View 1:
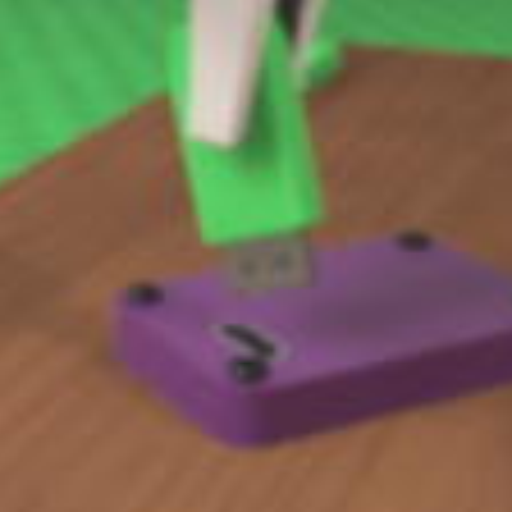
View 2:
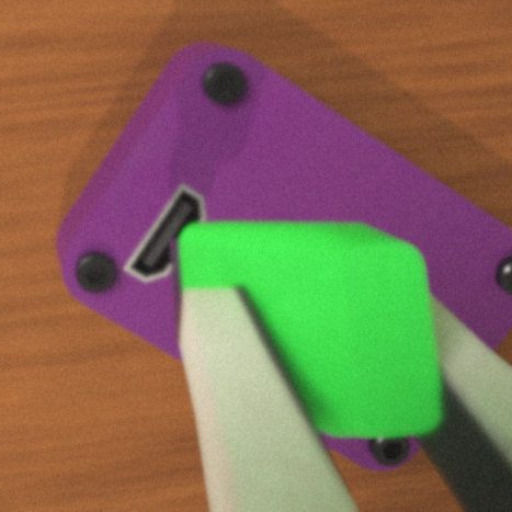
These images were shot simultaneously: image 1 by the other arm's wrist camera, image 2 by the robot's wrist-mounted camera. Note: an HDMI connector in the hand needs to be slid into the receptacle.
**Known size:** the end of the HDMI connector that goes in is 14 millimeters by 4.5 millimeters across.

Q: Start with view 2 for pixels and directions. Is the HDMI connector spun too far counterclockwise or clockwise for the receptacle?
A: Counterclockwise
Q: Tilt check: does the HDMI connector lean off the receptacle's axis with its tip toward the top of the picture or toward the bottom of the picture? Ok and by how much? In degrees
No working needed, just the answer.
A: 19 degrees down
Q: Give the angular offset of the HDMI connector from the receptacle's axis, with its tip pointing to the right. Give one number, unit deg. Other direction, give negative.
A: -7
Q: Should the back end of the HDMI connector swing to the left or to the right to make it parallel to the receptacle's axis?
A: Left
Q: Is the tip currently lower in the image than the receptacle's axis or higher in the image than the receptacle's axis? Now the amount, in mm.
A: 4 mm lower
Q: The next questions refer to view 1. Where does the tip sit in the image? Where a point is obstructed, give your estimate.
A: (276, 289)
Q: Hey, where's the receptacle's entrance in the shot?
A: (251, 341)
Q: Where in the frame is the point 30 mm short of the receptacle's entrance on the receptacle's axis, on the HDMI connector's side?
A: (257, 159)
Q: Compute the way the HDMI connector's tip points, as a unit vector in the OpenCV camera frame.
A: [0.22, 0.97, 0.12]
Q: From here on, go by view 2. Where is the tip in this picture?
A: (187, 288)
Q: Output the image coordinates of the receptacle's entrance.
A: (169, 237)
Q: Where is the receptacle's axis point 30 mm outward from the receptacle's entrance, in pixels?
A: (237, 334)
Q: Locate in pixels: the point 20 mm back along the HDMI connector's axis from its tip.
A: (258, 305)
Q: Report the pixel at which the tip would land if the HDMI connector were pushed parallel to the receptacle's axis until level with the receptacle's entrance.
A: (170, 261)
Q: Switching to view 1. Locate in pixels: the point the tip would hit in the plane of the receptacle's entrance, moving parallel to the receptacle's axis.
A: (274, 345)
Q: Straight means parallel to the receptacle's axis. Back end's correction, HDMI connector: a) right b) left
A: a
